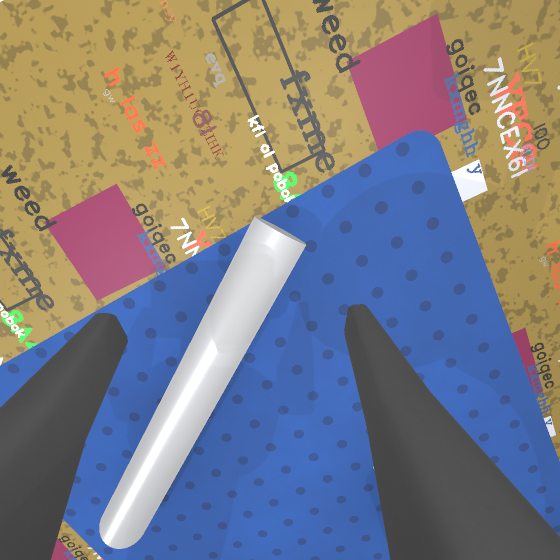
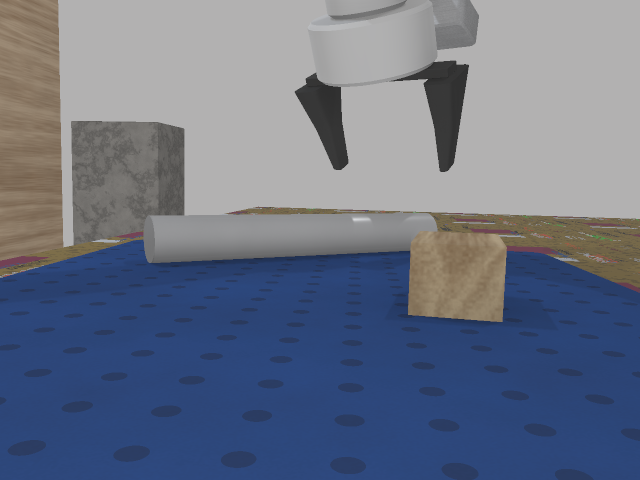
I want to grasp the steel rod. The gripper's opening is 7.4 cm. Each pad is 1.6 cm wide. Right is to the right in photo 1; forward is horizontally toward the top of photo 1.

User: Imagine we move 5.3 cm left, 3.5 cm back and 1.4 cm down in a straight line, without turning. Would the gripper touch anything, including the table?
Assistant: No
